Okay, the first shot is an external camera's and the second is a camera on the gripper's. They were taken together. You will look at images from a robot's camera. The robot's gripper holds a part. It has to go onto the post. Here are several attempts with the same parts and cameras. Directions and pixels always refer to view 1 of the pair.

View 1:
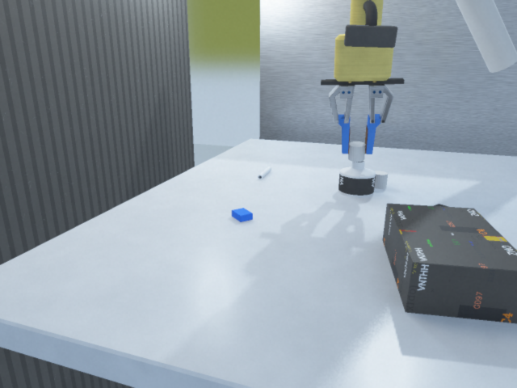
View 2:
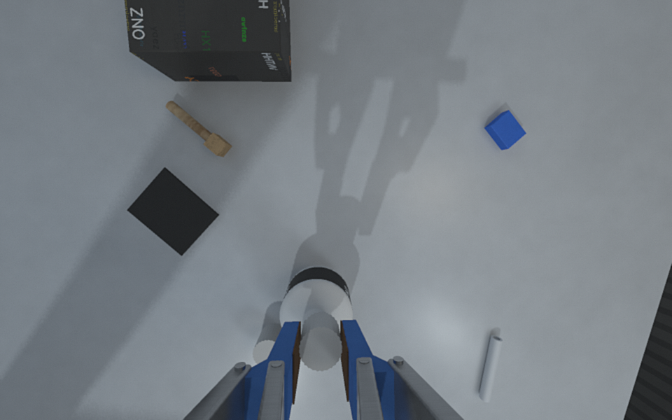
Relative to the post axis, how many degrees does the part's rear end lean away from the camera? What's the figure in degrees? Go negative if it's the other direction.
-9

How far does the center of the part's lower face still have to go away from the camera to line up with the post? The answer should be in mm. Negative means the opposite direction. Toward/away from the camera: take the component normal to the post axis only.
2
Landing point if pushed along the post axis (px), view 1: (356, 161)
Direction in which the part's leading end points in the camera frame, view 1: [0.05, 0.89, 0.46]

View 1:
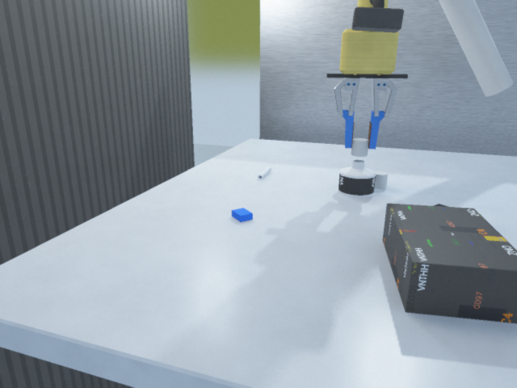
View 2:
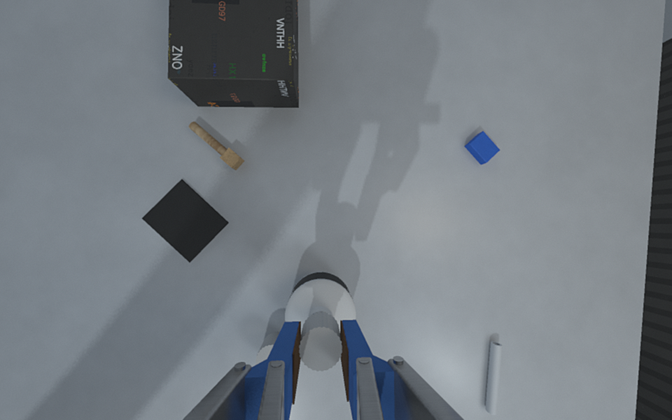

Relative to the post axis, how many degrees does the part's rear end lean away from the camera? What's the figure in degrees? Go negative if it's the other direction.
0

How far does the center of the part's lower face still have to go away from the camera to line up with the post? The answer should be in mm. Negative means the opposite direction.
0
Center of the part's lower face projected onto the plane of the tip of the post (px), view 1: (358, 160)
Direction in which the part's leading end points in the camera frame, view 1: [0.00, 0.95, 0.32]

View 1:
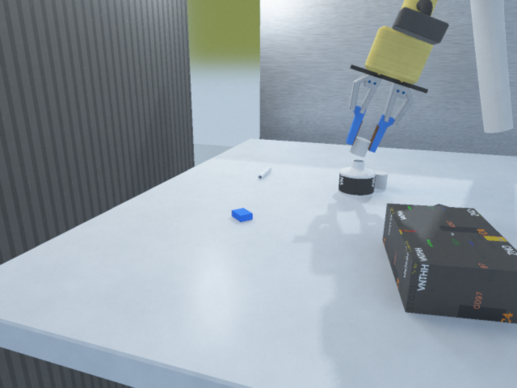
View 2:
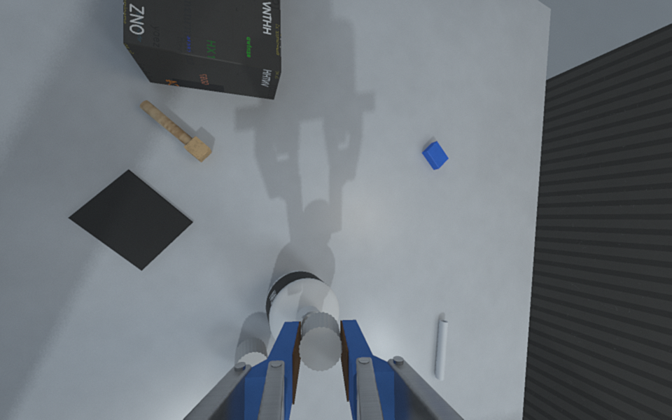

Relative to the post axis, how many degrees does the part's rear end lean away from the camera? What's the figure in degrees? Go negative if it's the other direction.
0

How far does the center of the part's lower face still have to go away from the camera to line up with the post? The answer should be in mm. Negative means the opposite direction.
0
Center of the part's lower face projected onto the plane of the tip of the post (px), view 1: (356, 160)
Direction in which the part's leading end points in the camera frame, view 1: [-0.29, 0.88, 0.37]

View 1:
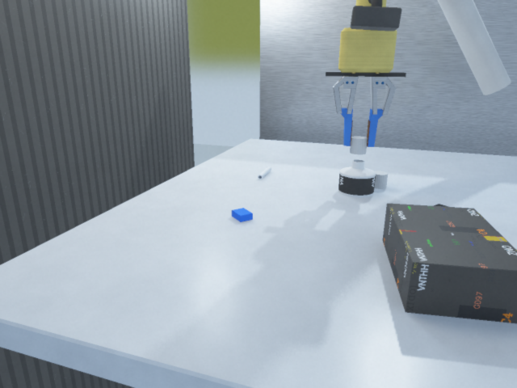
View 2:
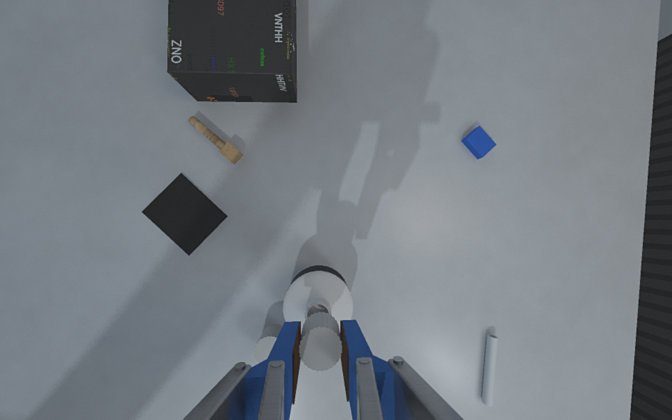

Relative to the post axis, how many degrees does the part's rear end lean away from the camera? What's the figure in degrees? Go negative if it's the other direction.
0

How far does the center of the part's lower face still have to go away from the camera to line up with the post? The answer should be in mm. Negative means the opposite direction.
-6
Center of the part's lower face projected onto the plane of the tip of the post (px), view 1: (357, 160)
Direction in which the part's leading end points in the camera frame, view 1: [0.00, 0.95, 0.32]

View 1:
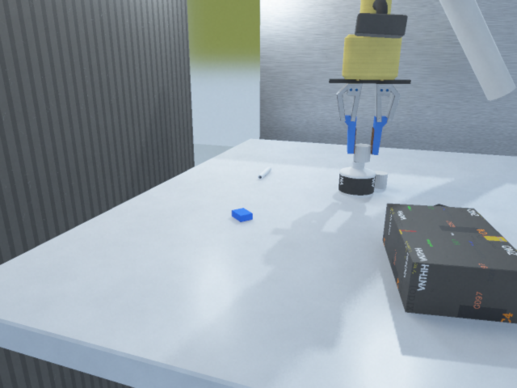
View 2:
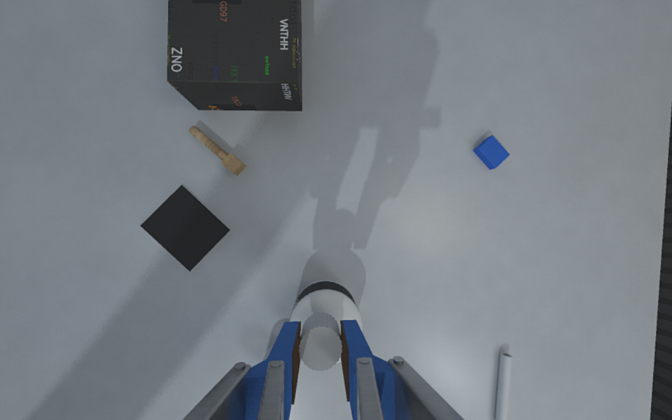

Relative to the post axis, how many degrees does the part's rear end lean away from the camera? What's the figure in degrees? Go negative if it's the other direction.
-1

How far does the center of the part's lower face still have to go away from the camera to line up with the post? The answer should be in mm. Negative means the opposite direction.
6
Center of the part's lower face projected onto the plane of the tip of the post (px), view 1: (361, 161)
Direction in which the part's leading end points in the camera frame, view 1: [0.00, 0.94, 0.33]

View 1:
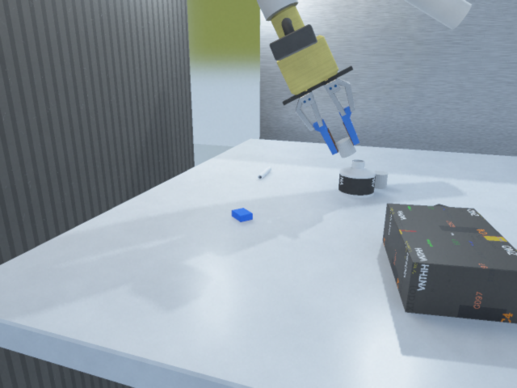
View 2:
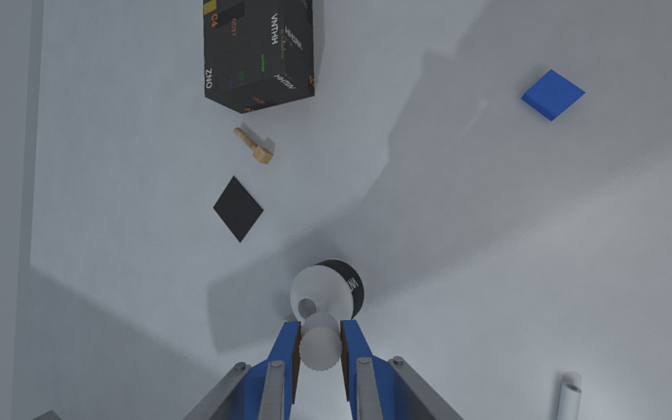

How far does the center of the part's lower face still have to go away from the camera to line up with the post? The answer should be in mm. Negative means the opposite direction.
-8
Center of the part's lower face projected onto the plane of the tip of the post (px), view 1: (348, 159)
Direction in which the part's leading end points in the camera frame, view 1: [0.47, 0.85, 0.24]
